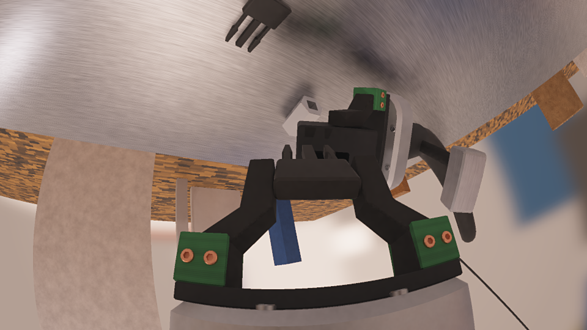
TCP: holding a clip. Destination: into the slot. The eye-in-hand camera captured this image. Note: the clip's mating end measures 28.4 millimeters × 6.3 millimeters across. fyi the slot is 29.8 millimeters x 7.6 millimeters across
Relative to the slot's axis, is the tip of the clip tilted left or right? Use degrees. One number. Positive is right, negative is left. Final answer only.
-2.3
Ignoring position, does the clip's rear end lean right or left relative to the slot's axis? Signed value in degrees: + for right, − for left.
2.3
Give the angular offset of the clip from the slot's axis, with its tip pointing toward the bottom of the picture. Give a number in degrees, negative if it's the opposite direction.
-3.9
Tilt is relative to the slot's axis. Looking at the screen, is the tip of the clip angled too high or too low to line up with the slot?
Too high
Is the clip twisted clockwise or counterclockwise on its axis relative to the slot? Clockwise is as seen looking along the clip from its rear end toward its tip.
Counterclockwise
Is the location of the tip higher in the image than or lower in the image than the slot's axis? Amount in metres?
Higher, 0.0069 m
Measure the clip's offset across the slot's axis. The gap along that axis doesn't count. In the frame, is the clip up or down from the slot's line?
It's up from the line in the frame.
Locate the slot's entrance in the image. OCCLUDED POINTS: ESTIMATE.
(326, 157)
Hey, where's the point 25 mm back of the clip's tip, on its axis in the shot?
(311, 164)
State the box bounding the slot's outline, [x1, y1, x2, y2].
[303, 150, 349, 163]
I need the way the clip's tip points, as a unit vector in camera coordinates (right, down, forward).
[-0.02, -0.35, 0.94]
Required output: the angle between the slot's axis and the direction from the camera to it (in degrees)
16.2°
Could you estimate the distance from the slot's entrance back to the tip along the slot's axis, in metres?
0.0100 m
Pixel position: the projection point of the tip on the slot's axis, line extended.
(328, 161)
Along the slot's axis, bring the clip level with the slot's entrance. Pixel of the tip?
(306, 146)
